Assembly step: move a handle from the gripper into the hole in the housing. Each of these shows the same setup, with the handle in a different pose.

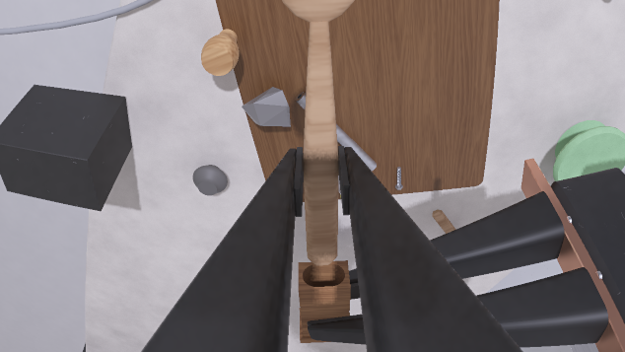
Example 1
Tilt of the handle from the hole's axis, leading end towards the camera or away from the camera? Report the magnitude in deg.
4° towards

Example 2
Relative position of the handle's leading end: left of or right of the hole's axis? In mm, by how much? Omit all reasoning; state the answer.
0 mm

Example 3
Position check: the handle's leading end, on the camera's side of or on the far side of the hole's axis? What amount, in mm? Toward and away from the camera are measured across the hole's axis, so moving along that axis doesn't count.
7 mm to the far side

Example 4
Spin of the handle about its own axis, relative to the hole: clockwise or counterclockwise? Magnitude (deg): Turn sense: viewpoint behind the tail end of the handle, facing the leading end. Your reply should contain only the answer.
3° counterclockwise

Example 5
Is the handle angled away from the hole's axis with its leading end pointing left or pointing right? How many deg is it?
0°

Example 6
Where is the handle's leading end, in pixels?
(322, 261)

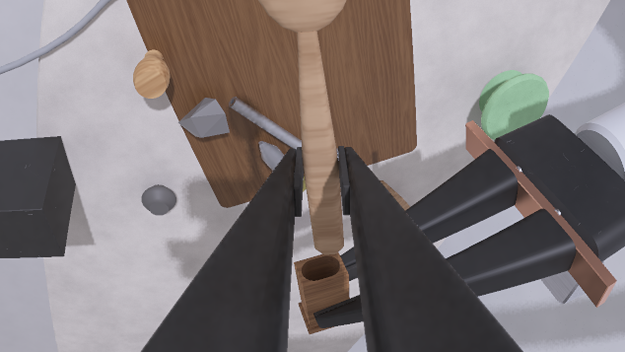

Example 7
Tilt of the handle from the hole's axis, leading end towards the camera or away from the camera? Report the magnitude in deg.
0°

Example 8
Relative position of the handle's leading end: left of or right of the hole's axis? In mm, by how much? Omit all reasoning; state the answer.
5 mm right

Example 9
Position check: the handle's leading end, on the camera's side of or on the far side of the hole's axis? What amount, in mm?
1 mm to the far side

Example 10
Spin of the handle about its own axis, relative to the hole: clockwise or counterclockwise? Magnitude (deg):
17° clockwise

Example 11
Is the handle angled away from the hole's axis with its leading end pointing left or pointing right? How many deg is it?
1° right

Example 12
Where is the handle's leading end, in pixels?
(329, 250)

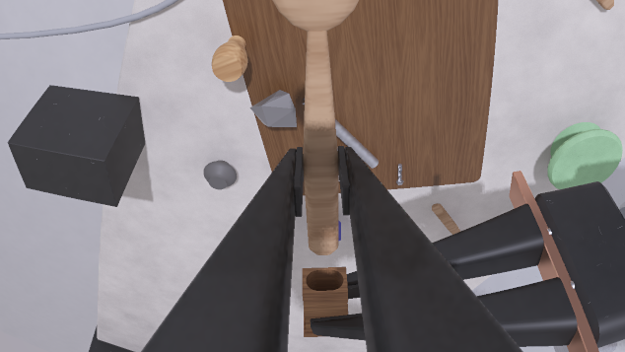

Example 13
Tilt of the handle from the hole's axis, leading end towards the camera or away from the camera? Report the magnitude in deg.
0°

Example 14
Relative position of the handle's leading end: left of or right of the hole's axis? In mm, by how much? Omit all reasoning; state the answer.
0 mm

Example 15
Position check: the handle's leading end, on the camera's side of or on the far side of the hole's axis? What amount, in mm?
0 mm

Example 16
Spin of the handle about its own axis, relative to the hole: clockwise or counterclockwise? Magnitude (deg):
0°

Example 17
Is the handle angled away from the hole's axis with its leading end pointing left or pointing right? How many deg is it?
0°

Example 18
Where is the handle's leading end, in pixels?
(323, 251)
